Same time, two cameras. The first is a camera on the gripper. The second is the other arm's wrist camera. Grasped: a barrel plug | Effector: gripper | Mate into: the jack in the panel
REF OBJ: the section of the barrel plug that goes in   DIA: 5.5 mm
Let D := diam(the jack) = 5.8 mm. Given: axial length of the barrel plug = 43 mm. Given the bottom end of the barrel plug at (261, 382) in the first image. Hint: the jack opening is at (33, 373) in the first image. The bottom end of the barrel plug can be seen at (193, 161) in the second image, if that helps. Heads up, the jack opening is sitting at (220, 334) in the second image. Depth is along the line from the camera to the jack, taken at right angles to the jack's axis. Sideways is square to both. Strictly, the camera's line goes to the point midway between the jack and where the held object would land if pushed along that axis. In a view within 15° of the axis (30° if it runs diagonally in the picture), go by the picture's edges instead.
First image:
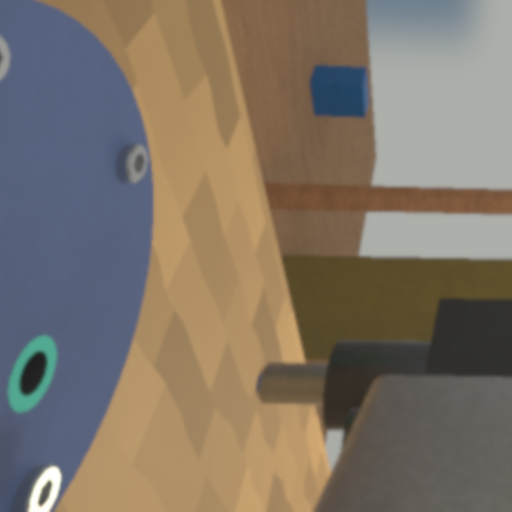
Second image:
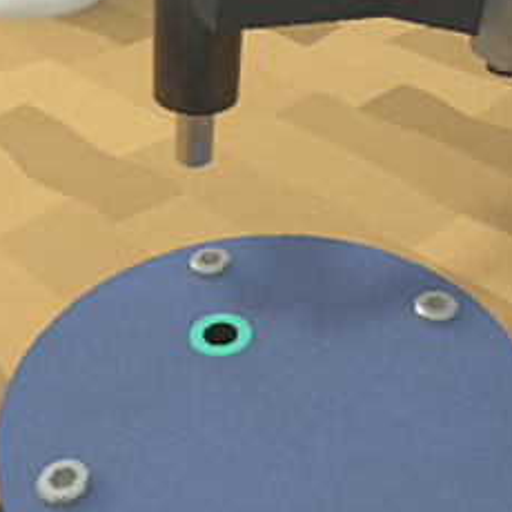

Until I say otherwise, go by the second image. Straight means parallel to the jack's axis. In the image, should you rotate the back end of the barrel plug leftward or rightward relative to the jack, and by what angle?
Leftward, 5°
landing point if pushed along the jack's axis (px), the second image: (206, 326)
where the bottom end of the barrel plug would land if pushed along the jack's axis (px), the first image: (43, 381)
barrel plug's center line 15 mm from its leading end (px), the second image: (196, 68)

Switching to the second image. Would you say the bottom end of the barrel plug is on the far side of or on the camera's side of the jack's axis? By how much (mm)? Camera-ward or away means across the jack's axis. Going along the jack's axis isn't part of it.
2.3 mm to the far side

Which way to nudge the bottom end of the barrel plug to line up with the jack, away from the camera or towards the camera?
towards
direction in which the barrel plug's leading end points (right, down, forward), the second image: [-0.09, 0.85, 0.51]

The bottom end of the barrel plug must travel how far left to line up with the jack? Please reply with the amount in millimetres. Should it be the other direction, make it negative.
-2.2

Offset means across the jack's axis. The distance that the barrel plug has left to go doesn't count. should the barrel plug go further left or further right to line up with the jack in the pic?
further right
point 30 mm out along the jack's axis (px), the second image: (210, 174)
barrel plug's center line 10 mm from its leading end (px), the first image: (328, 383)

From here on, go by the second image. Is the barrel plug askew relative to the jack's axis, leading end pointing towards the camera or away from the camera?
away
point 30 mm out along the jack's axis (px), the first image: (250, 374)

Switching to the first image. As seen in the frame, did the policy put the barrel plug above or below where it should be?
Below
